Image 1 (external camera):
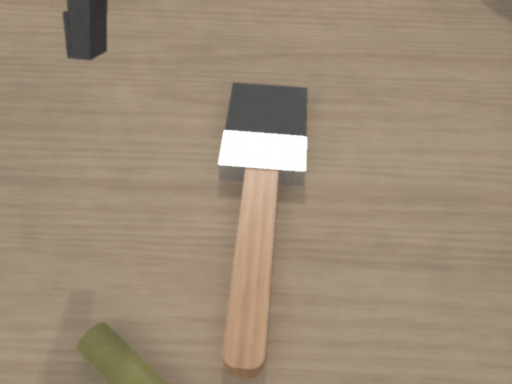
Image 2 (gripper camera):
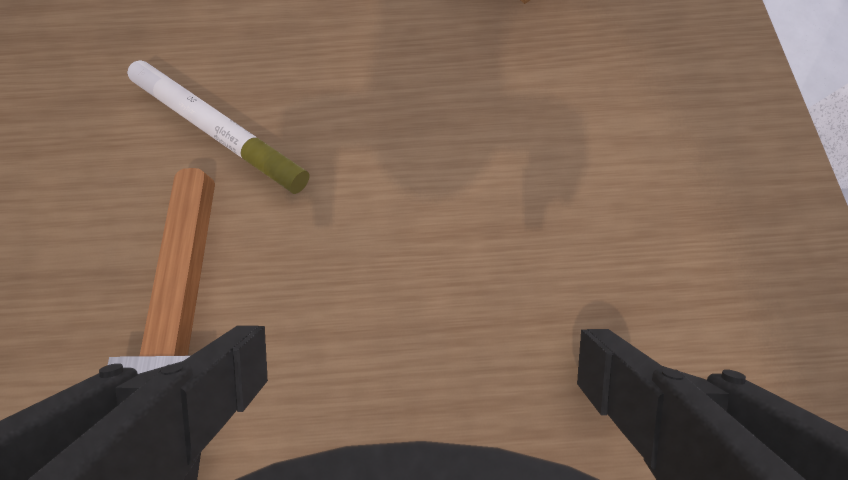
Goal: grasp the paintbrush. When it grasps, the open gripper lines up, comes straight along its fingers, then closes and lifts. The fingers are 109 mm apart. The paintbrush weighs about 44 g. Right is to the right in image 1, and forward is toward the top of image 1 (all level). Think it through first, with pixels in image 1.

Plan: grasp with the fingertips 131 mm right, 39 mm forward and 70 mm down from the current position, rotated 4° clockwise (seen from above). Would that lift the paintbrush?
Open fingertips: [162, 96] and [337, 119]
Their height above the table: 10 mm
Way in: clear.
The fingers overlap it by 7 mm from their tips.
Width at the pads: 50 mm
Once gripped, the pads press on it about 15° from head-on.
Weight: about 44 g
Center of mass: [261, 175]
The pads can hold that.
Answer: Yes
